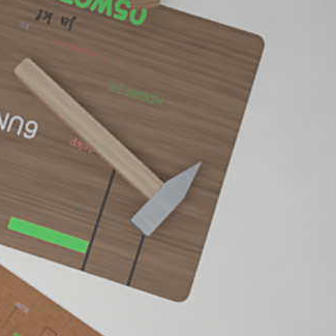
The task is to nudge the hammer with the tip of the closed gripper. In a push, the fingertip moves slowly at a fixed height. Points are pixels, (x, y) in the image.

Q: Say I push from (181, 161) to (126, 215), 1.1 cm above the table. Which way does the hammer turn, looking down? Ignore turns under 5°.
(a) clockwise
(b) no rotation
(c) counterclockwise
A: c
